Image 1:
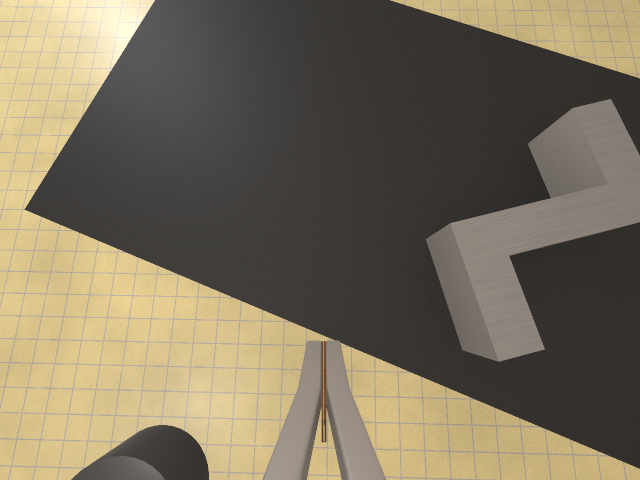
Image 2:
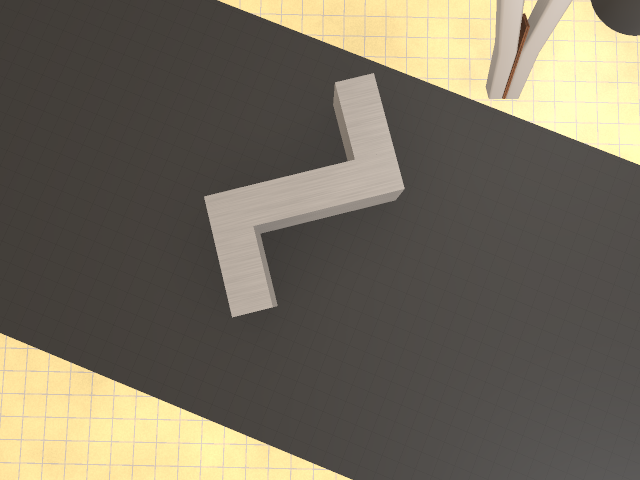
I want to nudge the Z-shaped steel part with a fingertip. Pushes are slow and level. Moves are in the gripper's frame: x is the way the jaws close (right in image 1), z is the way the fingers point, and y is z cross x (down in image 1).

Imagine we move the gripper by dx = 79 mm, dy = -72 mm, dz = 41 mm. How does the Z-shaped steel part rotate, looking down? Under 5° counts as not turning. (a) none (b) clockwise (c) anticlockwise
b

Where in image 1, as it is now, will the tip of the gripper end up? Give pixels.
(475, 182)
